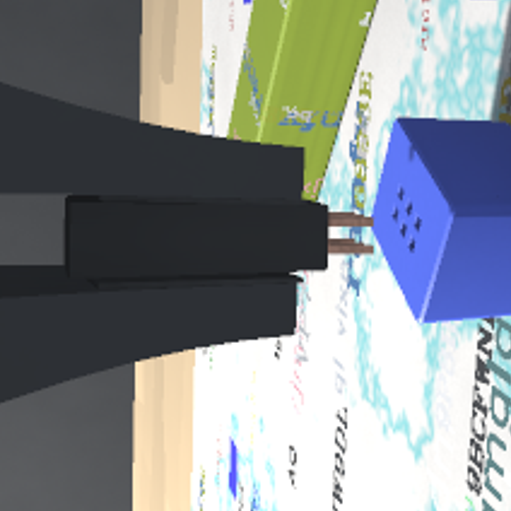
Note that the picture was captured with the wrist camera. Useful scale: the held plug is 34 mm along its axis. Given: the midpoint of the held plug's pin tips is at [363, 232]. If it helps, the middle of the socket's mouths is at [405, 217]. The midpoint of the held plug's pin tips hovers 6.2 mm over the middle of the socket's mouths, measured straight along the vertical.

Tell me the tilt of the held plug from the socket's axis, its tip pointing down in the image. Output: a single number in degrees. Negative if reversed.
1
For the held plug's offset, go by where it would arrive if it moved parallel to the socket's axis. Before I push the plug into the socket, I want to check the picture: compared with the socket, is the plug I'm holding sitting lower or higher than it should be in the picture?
lower
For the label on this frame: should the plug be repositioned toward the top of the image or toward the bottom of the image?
Top
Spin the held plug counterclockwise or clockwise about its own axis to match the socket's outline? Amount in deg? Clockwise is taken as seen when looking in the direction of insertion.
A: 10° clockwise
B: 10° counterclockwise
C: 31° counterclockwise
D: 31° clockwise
D
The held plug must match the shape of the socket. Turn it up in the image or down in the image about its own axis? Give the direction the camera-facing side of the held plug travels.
down
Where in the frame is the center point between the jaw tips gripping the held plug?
[280, 234]
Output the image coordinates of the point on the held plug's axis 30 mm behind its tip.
[102, 234]
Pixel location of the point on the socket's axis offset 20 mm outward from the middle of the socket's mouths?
[251, 221]
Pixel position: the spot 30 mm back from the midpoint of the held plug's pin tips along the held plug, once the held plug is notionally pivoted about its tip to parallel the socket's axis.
[102, 240]
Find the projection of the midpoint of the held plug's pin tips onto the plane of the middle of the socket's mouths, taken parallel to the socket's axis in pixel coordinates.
[408, 231]
